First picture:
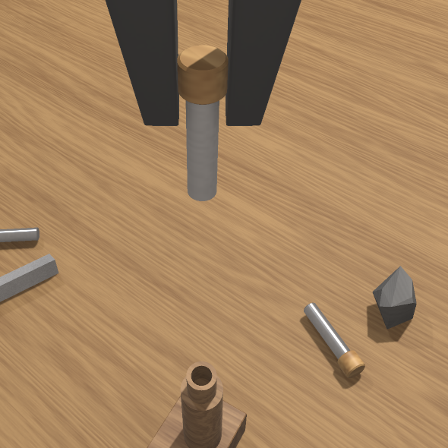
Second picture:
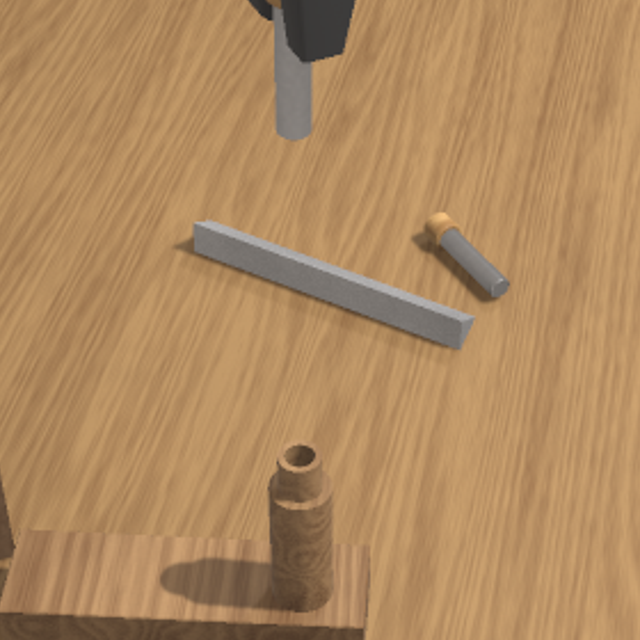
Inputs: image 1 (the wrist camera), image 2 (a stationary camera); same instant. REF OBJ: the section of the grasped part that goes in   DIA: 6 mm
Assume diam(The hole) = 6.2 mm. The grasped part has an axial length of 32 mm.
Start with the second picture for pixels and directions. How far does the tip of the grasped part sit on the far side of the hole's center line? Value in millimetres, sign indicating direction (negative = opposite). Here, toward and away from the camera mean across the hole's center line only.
-0.8
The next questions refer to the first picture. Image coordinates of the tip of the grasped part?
[202, 191]
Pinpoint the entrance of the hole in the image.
[201, 375]
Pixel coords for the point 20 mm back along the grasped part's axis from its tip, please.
[202, 114]
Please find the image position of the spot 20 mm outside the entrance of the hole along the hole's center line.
[200, 339]
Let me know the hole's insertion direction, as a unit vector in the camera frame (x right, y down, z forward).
[0.01, 0.74, 0.68]
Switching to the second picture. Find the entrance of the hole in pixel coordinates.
[299, 455]
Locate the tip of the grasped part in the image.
[293, 130]
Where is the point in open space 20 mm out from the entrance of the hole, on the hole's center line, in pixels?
[297, 381]
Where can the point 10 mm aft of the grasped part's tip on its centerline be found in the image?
[293, 80]
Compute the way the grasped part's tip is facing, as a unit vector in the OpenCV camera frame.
[-0.07, 0.72, 0.69]
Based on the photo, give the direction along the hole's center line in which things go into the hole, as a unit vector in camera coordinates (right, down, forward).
[-0.06, 0.72, 0.69]
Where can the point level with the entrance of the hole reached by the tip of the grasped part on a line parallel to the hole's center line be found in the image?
[301, 458]
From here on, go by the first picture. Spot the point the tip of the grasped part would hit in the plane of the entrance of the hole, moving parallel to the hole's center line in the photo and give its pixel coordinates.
[204, 375]
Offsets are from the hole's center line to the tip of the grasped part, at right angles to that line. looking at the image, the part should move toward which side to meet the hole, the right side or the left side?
the left side
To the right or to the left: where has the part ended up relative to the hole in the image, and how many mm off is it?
To the right, 0.9 mm
